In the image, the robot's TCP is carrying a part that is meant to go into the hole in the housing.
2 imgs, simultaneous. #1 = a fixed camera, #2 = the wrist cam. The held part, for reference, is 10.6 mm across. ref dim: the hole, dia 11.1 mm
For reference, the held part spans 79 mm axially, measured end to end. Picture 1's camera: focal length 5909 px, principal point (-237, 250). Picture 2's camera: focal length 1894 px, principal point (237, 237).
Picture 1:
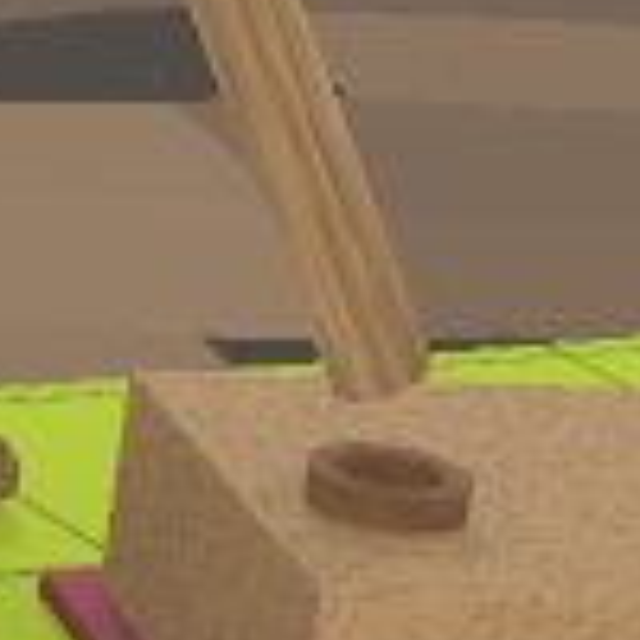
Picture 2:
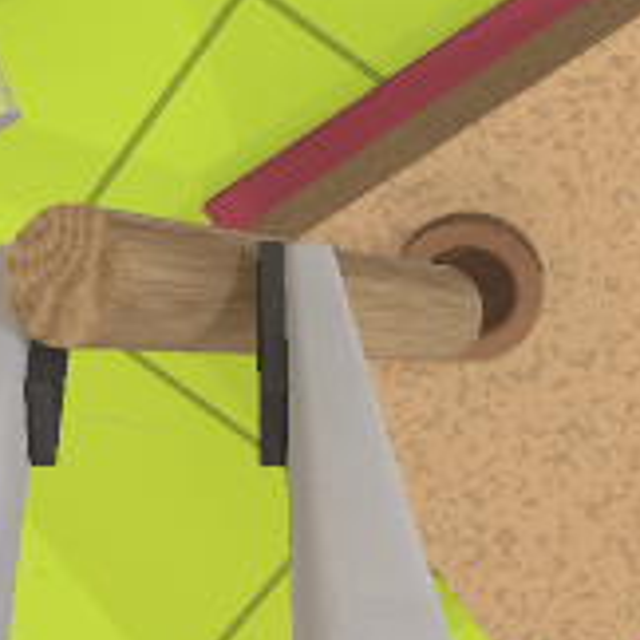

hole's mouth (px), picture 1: (390, 470)
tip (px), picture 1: (382, 377)
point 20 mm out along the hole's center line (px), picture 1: (418, 287)
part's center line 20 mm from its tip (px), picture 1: (320, 208)
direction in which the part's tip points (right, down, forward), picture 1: [0.35, 0.86, 0.36]
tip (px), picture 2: (437, 313)
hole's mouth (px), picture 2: (467, 293)
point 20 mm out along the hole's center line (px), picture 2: (453, 363)
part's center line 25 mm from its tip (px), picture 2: (351, 304)
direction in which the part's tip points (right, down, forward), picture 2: [0.43, 0.07, 0.90]
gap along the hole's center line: 10.5 mm
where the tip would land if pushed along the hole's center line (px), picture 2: (444, 278)
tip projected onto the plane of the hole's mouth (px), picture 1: (368, 473)
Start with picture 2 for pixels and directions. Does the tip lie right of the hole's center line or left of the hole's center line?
left
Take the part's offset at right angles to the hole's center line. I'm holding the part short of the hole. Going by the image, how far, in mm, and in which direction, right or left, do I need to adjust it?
2.9 mm, right
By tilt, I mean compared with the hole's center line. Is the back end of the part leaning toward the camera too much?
Yes
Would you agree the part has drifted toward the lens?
Yes
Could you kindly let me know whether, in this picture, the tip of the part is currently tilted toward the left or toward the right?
The tip is tilted toward the right.
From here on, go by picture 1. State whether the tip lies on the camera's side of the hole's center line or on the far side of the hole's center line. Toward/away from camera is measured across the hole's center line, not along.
camera's side
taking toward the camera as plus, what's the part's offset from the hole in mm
+2.1 mm
